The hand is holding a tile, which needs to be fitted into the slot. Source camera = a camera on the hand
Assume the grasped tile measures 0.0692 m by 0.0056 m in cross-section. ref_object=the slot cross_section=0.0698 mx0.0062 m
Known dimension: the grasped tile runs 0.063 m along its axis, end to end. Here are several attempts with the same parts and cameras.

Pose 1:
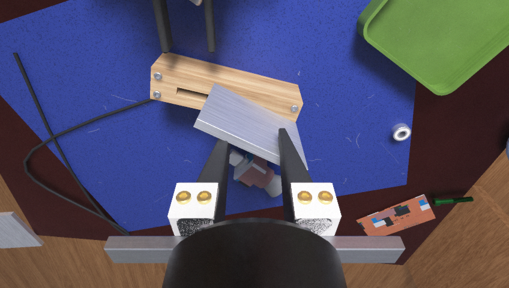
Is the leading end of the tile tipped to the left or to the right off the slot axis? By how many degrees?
right, 2 degrees
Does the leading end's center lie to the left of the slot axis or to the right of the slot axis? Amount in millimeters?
right, 26.0 mm
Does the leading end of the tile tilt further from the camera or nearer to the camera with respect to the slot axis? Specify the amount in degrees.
further, 7 degrees
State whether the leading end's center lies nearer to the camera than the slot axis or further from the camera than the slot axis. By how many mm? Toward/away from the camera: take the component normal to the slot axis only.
nearer, 3.8 mm
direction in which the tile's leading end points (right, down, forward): [0.02, -0.49, 0.87]

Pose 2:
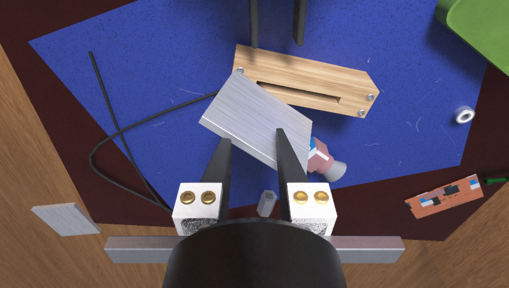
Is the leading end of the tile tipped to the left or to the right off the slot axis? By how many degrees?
right, 12 degrees
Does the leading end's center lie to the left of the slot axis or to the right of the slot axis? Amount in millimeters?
left, 20.2 mm
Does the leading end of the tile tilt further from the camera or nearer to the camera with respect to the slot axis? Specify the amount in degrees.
further, 5 degrees
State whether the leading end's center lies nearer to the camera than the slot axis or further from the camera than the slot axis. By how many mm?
nearer, 9.3 mm
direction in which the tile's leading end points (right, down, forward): [0.22, -0.61, 0.76]

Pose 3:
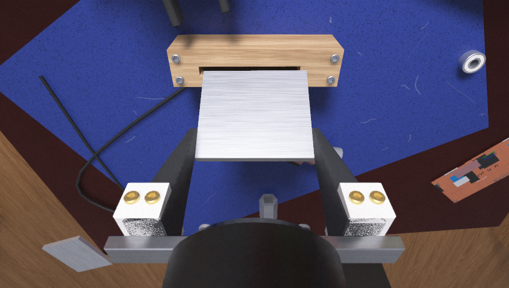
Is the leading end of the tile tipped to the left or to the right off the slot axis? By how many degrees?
0 degrees
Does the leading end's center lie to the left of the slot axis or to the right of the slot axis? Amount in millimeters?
right, 3.7 mm
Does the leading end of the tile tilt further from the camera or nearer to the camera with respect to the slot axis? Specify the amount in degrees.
nearer, 28 degrees
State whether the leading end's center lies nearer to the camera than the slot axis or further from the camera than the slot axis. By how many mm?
nearer, 0.2 mm
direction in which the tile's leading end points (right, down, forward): [0.01, -0.91, 0.41]

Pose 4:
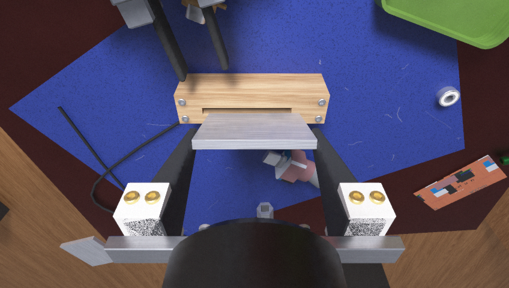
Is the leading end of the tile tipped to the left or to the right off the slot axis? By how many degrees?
0 degrees
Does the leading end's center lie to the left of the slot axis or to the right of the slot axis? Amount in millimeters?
right, 5.7 mm
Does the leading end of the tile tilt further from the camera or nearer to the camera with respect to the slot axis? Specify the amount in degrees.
further, 21 degrees
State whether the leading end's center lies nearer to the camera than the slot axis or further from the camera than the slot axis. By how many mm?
further, 0.7 mm
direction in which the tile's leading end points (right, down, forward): [-0.01, -0.34, 0.94]

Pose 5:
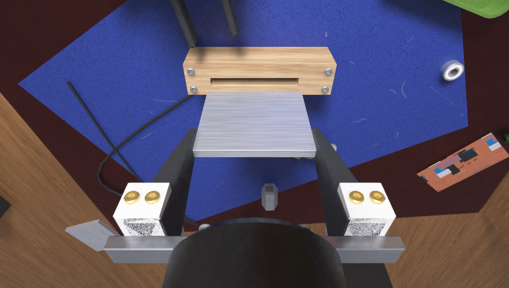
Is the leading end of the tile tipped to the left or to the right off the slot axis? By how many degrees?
0 degrees
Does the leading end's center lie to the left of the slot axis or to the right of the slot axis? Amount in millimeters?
0.0 mm
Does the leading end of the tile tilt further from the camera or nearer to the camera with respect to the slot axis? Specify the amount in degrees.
0 degrees
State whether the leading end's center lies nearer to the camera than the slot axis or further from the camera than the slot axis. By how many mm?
0.0 mm
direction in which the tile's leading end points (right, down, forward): [0.00, -0.66, 0.75]

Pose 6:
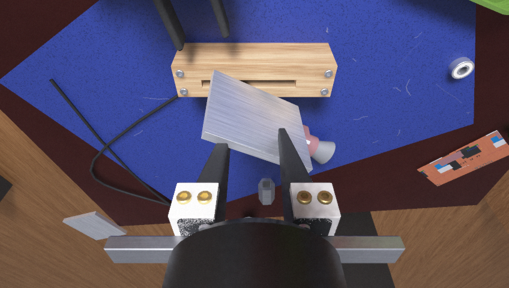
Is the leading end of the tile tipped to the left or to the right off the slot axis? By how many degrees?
left, 1 degree
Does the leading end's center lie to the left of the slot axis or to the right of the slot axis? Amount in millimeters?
right, 6.1 mm
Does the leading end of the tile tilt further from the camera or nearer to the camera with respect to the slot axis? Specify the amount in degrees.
further, 1 degree
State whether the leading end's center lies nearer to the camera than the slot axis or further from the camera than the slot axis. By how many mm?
further, 2.4 mm
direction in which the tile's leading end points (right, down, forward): [-0.03, -0.71, 0.71]

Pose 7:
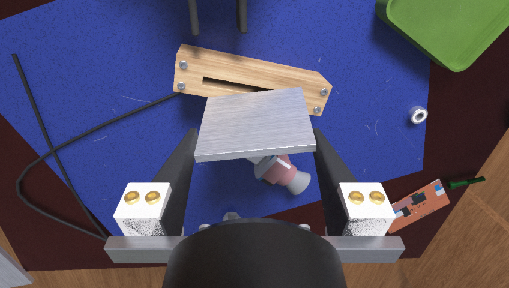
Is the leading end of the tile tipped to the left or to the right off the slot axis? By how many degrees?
right, 8 degrees
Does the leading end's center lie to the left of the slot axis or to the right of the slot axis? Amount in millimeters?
right, 2.3 mm
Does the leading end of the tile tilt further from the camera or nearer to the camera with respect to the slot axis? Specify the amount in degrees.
nearer, 7 degrees
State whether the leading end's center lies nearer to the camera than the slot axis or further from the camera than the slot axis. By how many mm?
further, 3.4 mm
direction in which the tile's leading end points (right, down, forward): [0.00, -0.66, 0.75]

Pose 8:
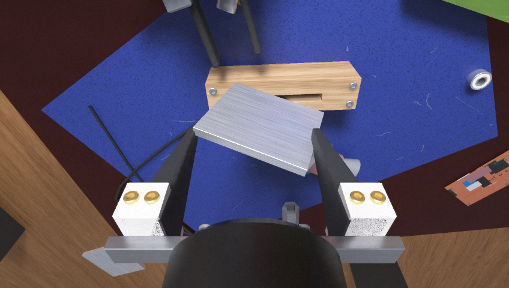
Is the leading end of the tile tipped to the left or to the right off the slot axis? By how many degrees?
right, 19 degrees
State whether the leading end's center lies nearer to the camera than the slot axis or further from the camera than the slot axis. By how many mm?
nearer, 5.4 mm
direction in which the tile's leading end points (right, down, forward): [0.33, -0.58, 0.74]
